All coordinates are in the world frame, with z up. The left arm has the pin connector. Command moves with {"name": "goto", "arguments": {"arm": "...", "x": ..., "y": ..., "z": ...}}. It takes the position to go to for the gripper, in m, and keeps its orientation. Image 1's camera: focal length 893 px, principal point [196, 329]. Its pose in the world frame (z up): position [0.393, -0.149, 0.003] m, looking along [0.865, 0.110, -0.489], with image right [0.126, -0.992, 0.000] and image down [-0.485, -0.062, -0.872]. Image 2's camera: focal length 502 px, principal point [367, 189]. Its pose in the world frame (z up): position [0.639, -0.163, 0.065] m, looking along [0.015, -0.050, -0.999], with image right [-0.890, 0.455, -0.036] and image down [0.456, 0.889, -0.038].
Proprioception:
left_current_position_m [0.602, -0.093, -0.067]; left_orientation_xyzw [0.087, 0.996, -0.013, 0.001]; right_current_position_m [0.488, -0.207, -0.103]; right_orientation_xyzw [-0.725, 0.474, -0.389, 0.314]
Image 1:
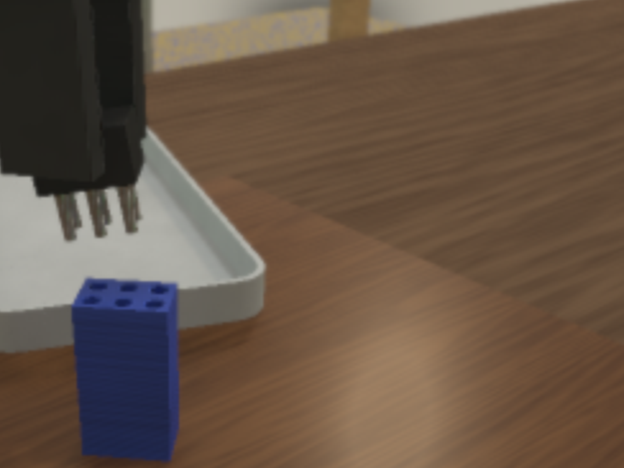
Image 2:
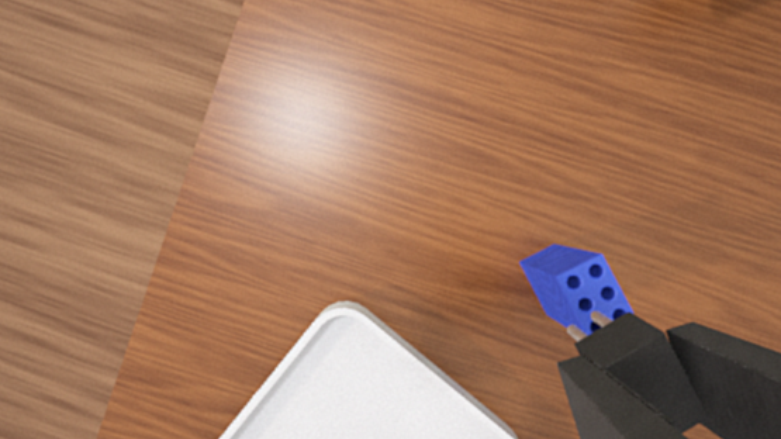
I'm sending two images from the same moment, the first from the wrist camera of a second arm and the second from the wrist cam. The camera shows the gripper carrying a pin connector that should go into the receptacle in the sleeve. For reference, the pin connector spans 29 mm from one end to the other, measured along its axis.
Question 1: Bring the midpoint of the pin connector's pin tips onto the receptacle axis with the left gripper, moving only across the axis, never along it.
{"name": "goto", "arguments": {"arm": "left", "x": 0.592, "y": -0.100, "z": -0.067}}
